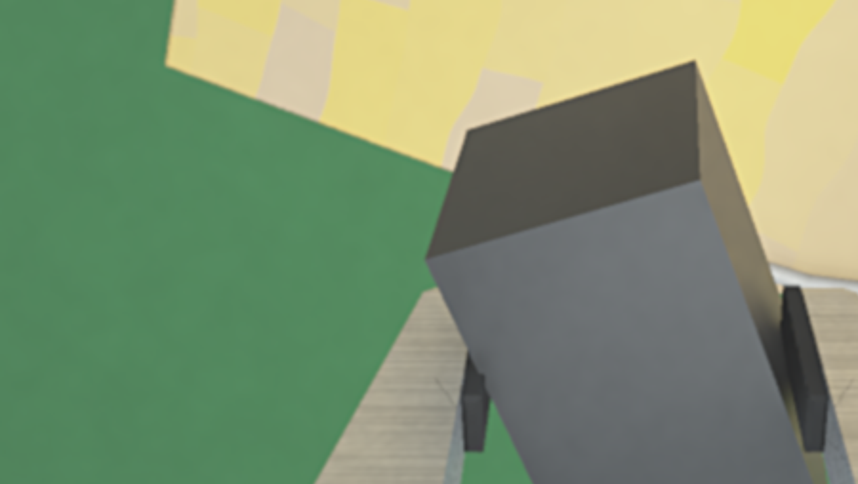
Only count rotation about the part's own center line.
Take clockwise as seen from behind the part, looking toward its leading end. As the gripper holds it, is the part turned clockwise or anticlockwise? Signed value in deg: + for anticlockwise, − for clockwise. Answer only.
+20
